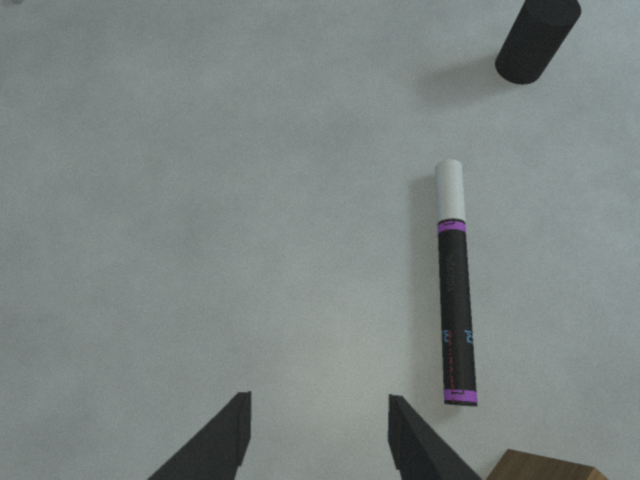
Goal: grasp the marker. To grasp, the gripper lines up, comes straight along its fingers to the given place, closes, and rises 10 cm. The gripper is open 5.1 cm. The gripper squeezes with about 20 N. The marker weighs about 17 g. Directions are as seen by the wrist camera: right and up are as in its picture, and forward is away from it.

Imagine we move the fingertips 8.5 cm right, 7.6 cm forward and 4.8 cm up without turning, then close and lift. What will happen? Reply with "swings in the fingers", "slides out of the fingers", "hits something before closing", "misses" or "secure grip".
secure grip

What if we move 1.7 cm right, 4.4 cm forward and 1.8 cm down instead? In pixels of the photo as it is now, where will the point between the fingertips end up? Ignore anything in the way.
[354, 413]

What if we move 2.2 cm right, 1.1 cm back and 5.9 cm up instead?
[384, 257]

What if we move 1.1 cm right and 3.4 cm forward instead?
[343, 383]
